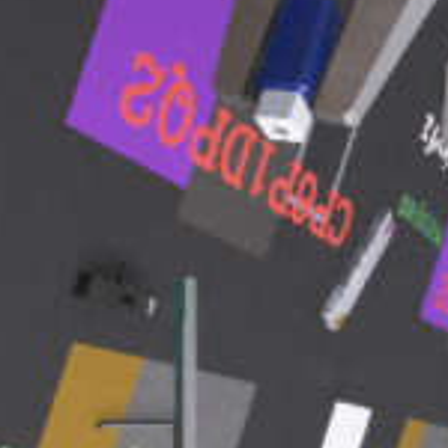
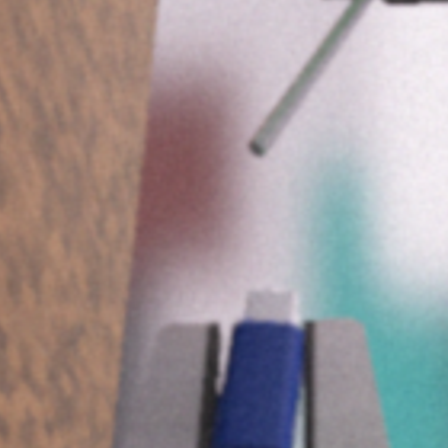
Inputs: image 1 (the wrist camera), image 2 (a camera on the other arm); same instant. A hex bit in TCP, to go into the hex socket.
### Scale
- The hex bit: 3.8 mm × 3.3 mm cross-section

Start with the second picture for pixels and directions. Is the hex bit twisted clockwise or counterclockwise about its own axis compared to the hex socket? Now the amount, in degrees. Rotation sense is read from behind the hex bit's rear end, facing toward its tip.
Can't tell exactly from this view: probably between 38° clockwise and 7° counterclockwise. I'd look again from closer, or from another side.

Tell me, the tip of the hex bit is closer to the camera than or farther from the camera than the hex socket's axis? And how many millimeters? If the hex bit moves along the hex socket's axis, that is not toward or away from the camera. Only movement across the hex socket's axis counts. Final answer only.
farther, 3 mm

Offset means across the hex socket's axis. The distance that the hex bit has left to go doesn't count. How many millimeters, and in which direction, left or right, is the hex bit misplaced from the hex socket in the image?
6 mm, left

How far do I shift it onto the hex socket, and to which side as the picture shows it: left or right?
6 mm to the right
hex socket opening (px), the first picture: (278, 130)
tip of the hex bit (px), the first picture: (185, 280)
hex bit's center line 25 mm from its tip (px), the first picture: (185, 427)
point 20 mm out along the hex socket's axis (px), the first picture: (243, 236)
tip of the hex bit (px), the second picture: (256, 150)
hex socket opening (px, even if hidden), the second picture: (274, 302)
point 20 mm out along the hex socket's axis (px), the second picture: (290, 191)
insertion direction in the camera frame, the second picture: [-0.08, 0.70, -0.71]
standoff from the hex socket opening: 30 mm
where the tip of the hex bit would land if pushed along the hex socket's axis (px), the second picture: (227, 306)
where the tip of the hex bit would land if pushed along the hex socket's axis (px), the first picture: (239, 121)
